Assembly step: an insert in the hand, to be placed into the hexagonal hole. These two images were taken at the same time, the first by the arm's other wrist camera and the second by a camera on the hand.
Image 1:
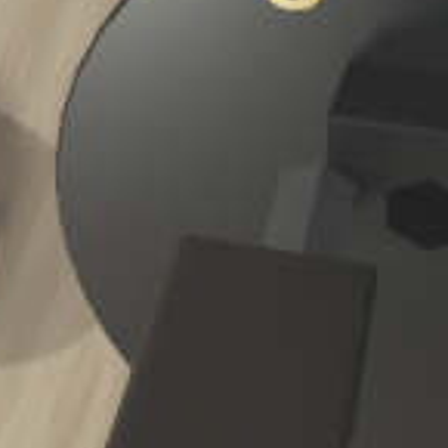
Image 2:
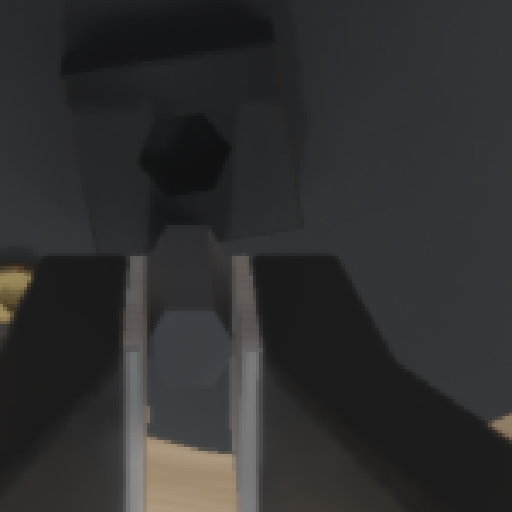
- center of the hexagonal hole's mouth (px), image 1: [428, 215]
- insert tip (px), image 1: [315, 193]
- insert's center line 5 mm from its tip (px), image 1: [306, 235]
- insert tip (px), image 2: [187, 259]
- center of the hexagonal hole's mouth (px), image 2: [184, 155]
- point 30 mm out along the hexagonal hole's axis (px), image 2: [195, 285]
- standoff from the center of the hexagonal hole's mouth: 0.6 mm
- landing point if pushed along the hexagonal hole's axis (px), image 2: [187, 256]
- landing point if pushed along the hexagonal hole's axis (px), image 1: [317, 188]
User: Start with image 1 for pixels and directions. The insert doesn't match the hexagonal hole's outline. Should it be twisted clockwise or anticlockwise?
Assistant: anticlockwise
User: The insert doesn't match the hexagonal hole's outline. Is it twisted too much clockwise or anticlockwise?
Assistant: clockwise
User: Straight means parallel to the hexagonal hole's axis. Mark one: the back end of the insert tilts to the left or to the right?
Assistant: right
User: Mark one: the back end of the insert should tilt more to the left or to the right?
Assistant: left
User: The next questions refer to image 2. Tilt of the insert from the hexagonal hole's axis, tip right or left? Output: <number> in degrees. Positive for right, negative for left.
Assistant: 1
